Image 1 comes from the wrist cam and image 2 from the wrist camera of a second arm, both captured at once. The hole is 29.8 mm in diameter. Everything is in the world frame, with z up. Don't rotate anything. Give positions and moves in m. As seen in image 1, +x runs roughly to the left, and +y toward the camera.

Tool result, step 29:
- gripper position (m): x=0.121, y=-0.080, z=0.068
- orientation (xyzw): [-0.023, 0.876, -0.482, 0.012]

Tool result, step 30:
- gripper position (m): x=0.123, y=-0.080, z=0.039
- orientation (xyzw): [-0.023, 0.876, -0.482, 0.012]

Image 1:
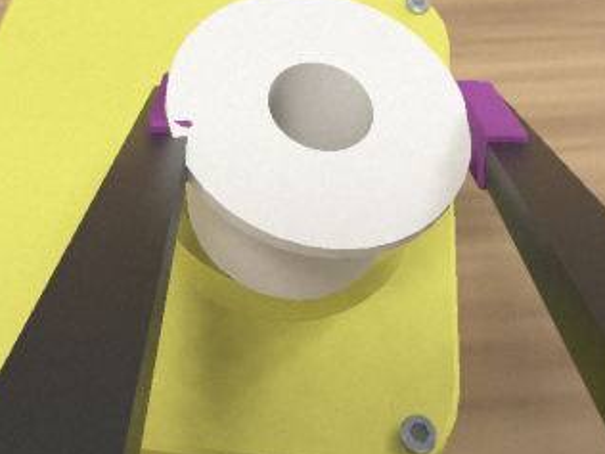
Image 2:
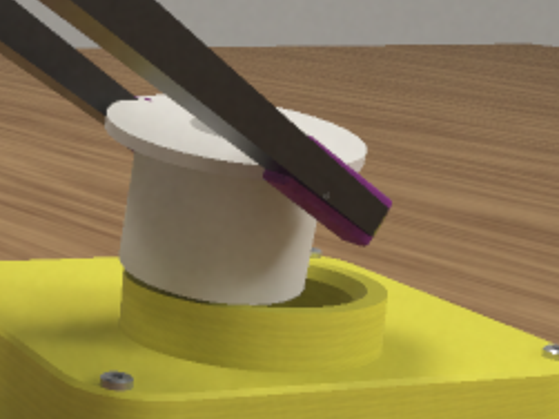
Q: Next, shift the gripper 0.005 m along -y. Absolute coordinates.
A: x=0.123, y=-0.085, z=0.039

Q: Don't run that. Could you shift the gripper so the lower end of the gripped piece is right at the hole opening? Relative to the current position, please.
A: x=0.000, y=-0.008, z=-0.002
